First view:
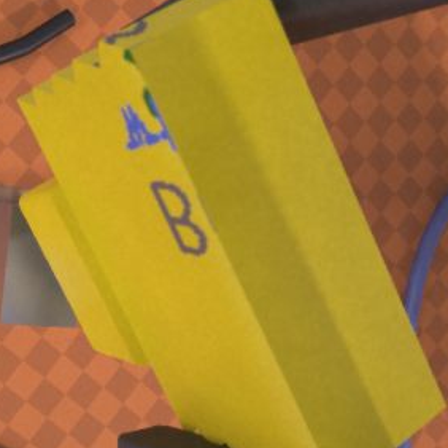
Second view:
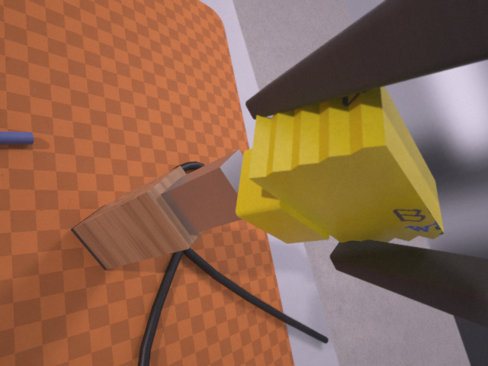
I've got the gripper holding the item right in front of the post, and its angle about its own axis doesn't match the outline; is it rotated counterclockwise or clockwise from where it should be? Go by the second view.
It's rotated 34° counterclockwise from where it should be.
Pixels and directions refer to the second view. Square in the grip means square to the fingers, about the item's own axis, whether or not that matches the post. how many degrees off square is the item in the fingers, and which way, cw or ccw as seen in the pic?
29° ccw
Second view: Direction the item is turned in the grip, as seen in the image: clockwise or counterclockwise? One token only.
counterclockwise
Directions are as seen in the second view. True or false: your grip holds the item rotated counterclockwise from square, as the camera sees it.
True
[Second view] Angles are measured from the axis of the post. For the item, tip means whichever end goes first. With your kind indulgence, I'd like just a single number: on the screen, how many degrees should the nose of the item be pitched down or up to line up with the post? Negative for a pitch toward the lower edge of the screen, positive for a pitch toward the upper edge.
-5°
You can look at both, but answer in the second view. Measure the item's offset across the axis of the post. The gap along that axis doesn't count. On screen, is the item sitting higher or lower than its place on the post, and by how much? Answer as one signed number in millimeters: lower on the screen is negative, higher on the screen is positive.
-7.6 mm
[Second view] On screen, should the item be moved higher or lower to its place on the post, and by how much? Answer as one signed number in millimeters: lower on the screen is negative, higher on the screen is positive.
+7.6 mm
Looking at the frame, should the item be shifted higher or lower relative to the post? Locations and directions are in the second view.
Higher
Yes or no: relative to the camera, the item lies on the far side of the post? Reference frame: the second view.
No
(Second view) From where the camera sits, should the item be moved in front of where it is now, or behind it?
behind
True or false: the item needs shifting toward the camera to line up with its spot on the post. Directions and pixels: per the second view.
False
